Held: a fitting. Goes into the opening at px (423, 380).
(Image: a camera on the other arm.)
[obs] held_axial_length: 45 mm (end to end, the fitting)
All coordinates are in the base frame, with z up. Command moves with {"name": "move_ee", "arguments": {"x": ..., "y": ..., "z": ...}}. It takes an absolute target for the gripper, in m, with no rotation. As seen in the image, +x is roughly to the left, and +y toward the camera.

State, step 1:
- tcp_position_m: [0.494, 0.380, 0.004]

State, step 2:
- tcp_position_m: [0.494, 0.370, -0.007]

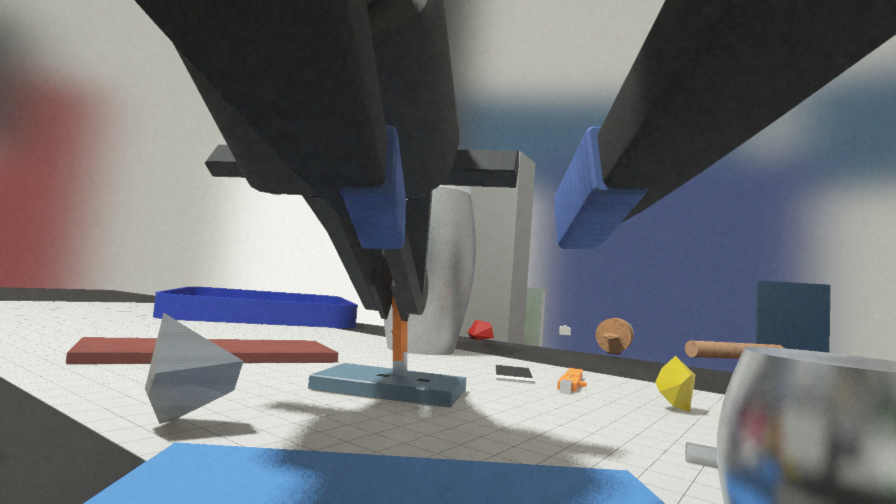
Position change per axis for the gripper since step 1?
[0.000, -0.010, -0.011]
